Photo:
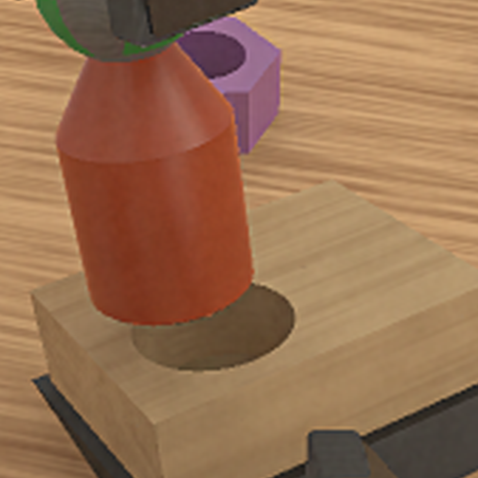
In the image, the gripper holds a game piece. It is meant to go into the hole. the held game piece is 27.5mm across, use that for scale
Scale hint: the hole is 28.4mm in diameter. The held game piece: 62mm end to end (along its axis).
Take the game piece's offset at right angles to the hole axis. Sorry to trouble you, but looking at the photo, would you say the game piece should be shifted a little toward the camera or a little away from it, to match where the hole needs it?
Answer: away

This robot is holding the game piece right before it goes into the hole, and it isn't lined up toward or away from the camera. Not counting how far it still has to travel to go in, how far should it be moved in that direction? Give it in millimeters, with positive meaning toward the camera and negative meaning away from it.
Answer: -1.5 mm

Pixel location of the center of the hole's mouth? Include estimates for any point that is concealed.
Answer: (213, 323)

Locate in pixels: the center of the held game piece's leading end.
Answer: (171, 283)

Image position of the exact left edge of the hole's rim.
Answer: (131, 335)

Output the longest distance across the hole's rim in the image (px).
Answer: 165 px

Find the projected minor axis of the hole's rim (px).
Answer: 88 px

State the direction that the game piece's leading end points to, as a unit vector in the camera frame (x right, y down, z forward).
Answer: [0.12, 0.79, 0.61]

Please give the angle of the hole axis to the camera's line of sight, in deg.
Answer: 58 degrees

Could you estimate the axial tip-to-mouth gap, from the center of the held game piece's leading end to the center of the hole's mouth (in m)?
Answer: 0.0099 m

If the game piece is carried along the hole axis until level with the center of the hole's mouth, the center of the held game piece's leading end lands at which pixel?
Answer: (179, 333)

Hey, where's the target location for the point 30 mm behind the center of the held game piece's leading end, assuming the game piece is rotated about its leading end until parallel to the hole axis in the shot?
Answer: (144, 110)

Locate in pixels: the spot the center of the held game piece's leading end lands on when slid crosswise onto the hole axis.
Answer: (206, 273)
